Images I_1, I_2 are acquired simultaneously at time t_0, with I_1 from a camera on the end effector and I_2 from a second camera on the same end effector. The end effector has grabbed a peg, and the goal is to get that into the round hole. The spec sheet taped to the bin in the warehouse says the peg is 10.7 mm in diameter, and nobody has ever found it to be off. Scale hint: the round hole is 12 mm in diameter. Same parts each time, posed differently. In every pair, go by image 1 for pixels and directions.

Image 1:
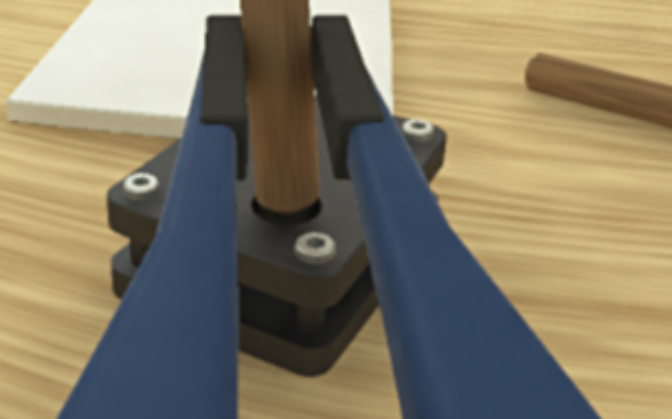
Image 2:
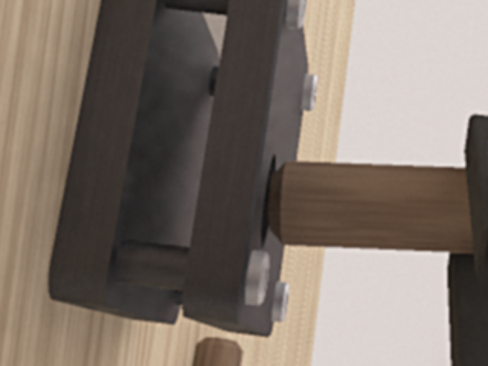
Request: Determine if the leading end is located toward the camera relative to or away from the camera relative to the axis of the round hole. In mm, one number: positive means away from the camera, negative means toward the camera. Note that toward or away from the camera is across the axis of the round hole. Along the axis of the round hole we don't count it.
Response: 0
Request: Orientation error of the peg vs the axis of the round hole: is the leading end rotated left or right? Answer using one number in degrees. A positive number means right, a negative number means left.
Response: 5
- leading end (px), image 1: x=288, y=201

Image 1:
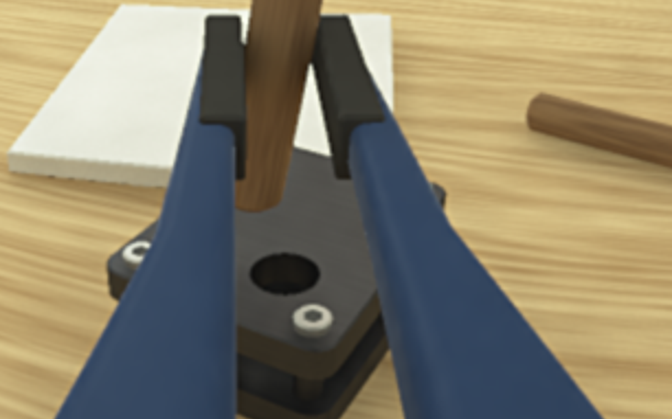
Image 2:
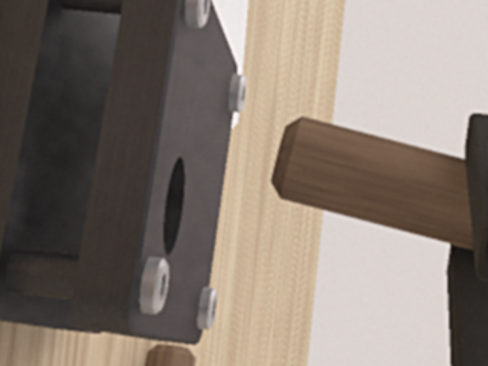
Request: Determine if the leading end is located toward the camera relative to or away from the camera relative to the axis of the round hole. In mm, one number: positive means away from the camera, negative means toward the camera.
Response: 5
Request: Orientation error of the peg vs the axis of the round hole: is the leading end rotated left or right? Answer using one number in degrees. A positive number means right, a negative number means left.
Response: -9
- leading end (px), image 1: x=249, y=200

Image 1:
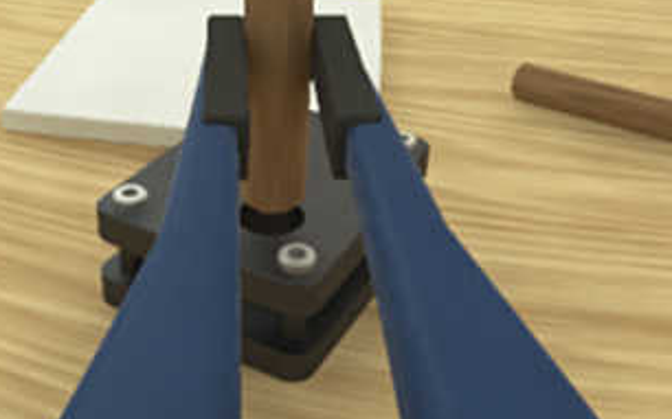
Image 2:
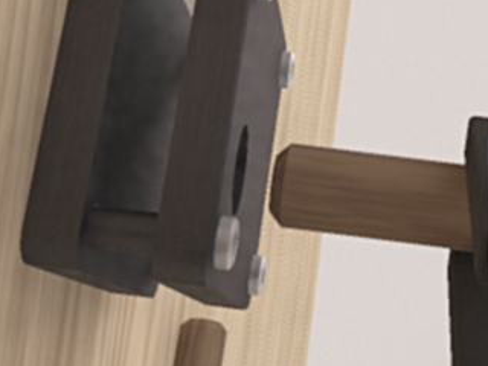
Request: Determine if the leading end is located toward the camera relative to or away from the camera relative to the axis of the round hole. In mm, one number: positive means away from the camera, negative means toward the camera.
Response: -3
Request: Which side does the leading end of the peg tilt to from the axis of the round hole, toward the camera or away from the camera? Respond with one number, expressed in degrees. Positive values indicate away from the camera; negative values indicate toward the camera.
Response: 0
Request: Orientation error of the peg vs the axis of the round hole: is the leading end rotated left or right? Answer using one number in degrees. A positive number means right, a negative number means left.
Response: 0
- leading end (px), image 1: x=272, y=201
